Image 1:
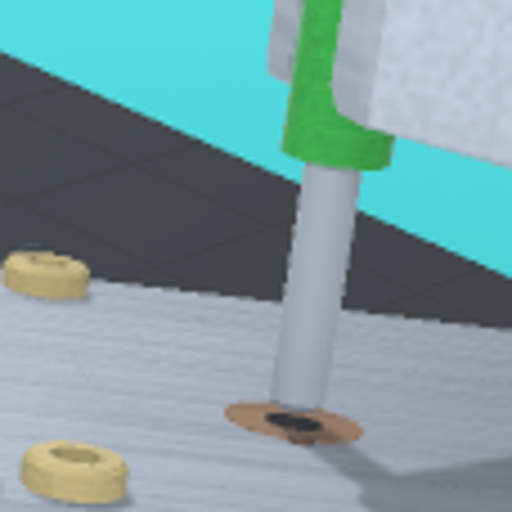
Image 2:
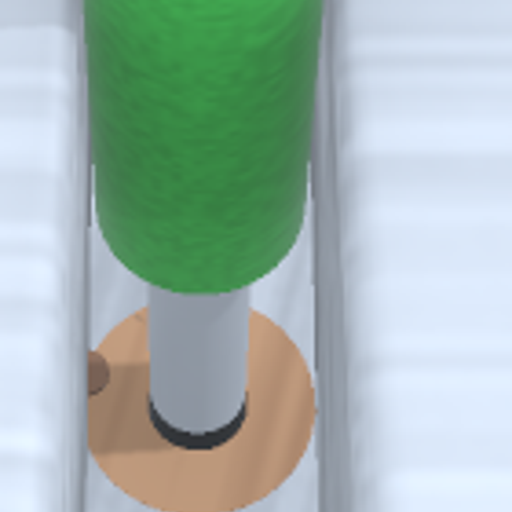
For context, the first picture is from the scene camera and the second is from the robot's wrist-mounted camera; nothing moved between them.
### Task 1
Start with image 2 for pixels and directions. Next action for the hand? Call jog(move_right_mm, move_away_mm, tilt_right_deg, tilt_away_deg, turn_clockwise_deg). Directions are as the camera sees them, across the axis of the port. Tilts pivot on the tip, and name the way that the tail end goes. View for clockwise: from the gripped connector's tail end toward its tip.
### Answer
jog(0.0, 0.0, 0, 0, 0)
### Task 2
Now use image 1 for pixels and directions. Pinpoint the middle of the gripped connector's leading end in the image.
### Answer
(295, 407)
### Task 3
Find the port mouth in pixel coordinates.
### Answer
(293, 422)
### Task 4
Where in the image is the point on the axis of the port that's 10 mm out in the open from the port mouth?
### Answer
(315, 285)
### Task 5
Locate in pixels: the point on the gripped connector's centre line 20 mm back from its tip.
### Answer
(339, 128)
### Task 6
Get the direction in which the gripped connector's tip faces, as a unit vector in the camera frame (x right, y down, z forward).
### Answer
[-0.13, 0.95, 0.28]
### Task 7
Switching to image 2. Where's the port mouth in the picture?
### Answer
(197, 403)
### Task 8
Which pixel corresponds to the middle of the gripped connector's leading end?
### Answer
(197, 393)
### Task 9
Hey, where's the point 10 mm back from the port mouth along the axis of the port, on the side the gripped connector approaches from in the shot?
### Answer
(198, 304)
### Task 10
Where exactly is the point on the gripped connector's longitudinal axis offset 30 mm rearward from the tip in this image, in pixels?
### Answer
(202, 30)
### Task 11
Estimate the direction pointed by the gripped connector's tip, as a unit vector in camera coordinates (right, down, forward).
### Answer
[0.00, 0.52, 0.85]
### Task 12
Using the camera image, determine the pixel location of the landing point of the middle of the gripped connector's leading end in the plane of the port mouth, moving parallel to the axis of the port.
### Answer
(197, 403)
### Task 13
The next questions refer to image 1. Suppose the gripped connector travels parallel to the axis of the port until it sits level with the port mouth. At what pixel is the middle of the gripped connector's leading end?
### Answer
(293, 422)
